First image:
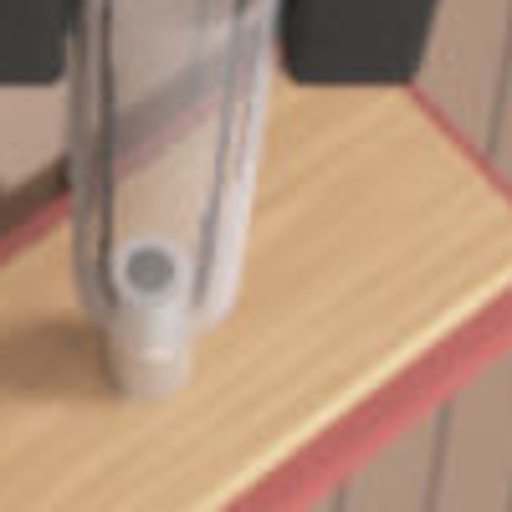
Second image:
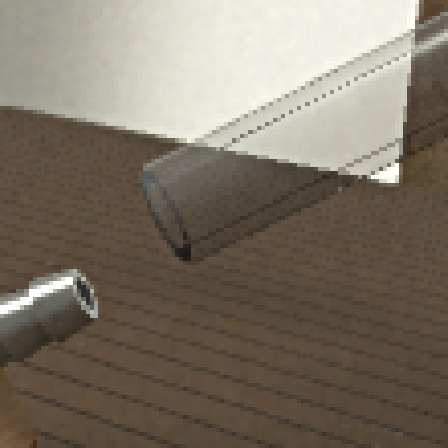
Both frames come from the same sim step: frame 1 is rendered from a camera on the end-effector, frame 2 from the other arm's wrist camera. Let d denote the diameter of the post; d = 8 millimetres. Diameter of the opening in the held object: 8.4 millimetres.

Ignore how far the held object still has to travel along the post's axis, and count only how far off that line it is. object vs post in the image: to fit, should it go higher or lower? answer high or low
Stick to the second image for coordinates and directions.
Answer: low

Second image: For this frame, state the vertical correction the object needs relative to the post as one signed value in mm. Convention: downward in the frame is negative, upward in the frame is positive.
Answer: -3.8 mm

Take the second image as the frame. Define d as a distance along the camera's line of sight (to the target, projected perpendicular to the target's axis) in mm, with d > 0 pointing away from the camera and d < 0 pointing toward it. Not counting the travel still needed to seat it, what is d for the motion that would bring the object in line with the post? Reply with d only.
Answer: -2.8

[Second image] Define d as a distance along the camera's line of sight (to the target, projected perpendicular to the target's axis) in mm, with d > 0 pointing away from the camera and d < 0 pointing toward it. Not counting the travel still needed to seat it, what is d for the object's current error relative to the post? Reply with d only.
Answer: 2.8
